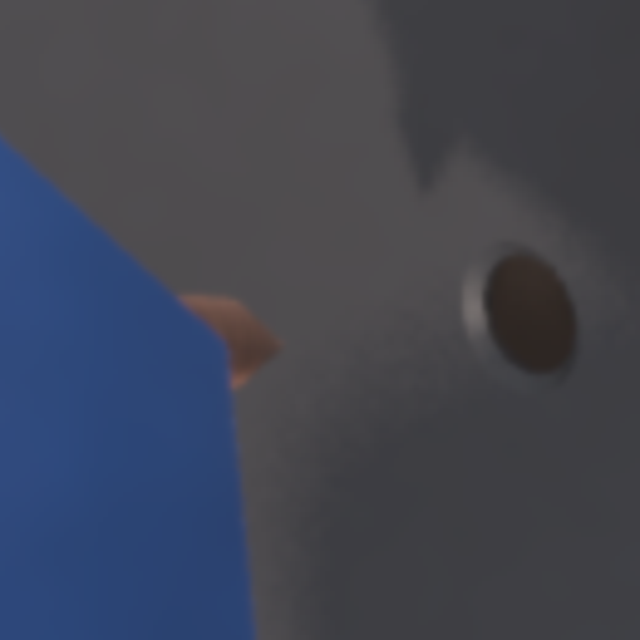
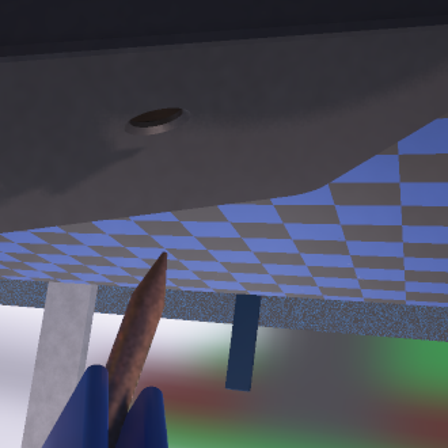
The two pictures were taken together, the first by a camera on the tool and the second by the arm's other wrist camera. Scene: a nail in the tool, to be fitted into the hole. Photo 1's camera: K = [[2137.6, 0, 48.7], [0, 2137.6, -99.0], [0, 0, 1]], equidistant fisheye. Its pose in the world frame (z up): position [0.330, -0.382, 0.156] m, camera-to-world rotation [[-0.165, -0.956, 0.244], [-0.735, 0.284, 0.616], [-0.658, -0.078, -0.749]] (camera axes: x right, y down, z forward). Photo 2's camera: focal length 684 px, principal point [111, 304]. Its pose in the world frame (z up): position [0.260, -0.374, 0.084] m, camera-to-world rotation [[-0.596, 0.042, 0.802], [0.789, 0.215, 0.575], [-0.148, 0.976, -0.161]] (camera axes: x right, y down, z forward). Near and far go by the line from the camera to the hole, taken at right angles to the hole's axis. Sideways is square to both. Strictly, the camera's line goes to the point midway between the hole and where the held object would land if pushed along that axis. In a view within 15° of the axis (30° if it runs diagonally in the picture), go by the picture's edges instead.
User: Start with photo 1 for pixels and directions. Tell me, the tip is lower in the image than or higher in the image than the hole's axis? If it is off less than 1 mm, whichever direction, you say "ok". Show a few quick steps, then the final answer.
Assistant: Tip at [277, 345], hole at [519, 318]
Gap along the axis ≈ 17.9 mm
Pushed straight in, it lands at [502, 264]
Its miss has a component of 57.2 px toward the top of the picture
Scale that way ≈ 16.65 px/mm
Offset = 57.2 / 16.65 = 3.4 mm
So: higher
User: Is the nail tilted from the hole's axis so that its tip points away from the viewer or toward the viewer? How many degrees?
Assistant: 30 degrees away
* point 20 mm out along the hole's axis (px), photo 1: [266, 416]
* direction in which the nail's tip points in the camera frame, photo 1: [0.51, 0.19, 0.84]
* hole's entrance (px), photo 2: [157, 122]
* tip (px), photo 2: [165, 252]
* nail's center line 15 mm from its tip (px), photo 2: [129, 351]
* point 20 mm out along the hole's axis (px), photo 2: [183, 262]
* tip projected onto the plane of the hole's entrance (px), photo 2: [142, 131]
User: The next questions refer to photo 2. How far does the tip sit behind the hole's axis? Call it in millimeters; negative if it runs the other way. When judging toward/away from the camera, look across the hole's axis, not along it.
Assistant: 2.6
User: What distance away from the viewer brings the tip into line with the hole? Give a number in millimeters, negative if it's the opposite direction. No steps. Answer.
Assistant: -2.6
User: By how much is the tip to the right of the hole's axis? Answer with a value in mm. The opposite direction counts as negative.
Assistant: -2.3
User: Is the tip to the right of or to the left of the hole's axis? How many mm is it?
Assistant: 2.3 mm left
